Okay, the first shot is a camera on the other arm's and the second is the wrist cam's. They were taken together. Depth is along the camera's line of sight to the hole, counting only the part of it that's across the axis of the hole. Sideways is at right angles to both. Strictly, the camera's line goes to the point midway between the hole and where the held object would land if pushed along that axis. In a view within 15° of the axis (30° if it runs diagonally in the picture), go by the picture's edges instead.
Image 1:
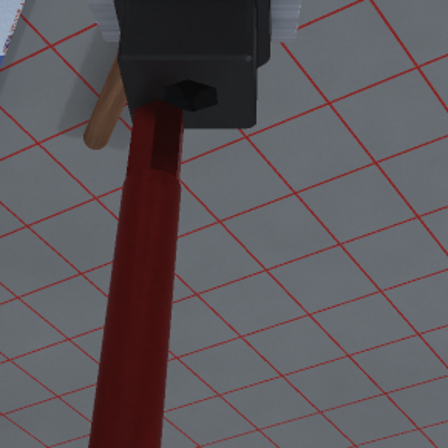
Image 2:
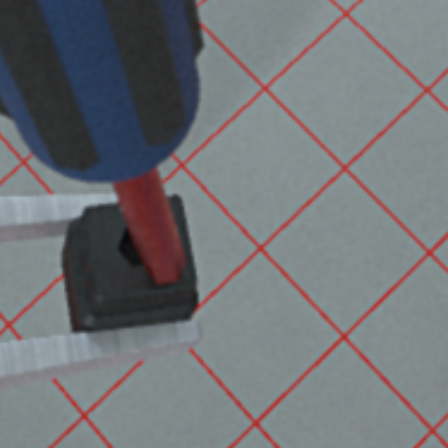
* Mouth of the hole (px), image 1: (189, 96)
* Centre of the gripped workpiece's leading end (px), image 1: (159, 115)
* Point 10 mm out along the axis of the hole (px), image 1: (184, 180)
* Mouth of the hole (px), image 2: (140, 245)
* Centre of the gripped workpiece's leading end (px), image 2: (165, 265)
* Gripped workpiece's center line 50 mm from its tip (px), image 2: (124, 146)
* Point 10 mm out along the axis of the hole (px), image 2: (148, 223)
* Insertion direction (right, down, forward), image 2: [-0.12, 0.50, 0.85]
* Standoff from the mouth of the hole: 1 mm
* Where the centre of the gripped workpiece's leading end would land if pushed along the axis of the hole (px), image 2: (165, 266)
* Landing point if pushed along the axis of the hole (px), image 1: (160, 110)
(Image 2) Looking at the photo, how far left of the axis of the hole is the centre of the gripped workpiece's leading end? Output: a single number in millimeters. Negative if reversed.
-4
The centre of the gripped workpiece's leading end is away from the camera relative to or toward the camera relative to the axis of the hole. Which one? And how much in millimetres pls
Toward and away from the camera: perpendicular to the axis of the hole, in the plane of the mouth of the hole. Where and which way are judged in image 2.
Toward, 1 mm
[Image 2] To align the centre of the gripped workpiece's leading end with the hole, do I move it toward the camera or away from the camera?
Away
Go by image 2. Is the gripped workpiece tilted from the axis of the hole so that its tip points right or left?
Right
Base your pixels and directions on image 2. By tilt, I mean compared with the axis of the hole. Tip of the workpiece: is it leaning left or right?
Right.
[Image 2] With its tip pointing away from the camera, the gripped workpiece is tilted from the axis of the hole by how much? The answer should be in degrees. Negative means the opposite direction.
6.2
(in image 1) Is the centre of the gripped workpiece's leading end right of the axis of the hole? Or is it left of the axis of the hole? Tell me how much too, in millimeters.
Left, 3 mm
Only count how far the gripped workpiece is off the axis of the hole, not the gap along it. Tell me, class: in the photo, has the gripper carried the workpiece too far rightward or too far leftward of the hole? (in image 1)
It has carried it too far leftward.
